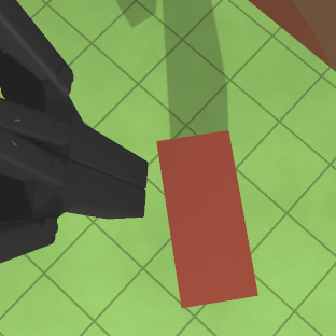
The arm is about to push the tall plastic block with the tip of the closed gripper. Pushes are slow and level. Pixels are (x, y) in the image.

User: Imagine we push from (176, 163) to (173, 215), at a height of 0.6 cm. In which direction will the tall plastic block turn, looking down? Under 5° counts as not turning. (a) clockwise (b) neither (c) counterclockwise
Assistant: c
